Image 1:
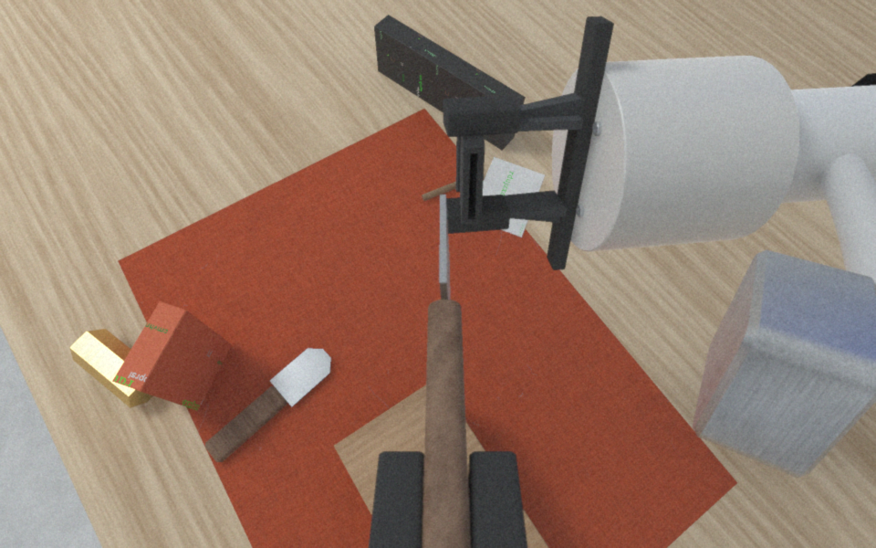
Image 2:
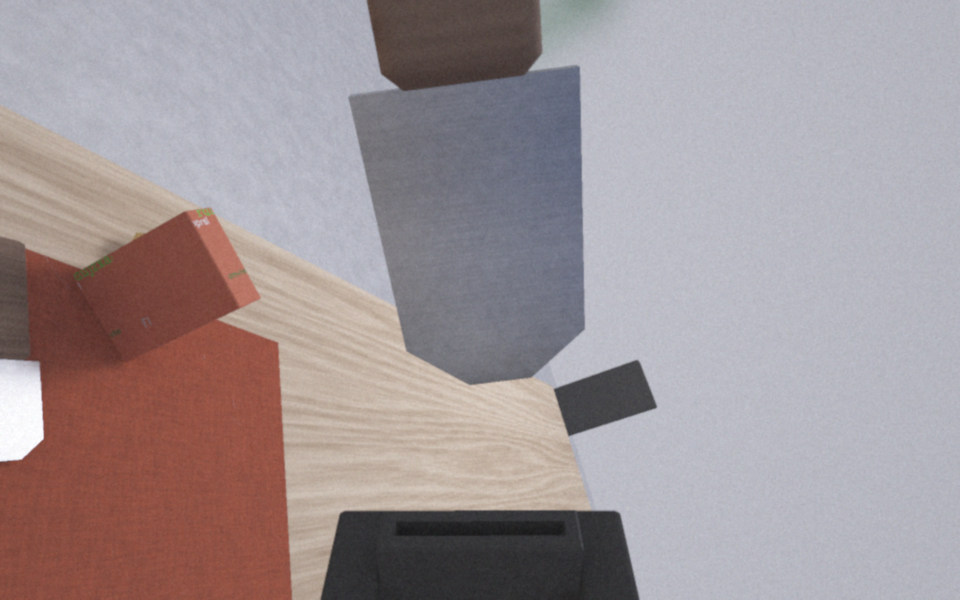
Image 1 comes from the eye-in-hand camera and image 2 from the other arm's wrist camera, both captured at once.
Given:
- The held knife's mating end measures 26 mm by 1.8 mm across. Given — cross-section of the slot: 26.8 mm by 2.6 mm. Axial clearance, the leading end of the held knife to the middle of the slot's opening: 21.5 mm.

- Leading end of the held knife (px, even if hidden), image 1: (444,212)
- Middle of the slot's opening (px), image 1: (472,188)
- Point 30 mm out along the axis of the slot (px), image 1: (477,235)
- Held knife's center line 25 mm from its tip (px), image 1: (445,267)
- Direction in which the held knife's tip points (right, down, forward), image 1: [0.00, -0.72, 0.70]
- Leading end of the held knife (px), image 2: (500,379)
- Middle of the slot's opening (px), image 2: (479,528)
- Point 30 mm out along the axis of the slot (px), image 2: (479,377)
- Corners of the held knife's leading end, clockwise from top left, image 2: (469,381), (530,374), (531,377), (469,385)
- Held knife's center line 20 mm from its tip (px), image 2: (485,263)
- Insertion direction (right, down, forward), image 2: [0.00, 0.86, 0.50]
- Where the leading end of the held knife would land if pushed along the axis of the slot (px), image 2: (497,477)
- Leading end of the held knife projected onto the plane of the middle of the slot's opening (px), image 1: (444,180)
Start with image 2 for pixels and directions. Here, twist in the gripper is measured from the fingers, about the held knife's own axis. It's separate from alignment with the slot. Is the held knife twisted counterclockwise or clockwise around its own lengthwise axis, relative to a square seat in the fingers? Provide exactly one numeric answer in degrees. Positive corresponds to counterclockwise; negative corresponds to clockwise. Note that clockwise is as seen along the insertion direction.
2.4
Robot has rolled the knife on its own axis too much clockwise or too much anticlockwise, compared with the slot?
anticlockwise
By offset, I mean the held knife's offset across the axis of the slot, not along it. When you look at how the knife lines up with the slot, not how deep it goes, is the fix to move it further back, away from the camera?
No
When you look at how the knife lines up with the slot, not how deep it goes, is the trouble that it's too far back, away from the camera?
Yes
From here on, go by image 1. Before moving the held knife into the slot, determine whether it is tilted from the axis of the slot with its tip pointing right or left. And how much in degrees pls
0.2° right
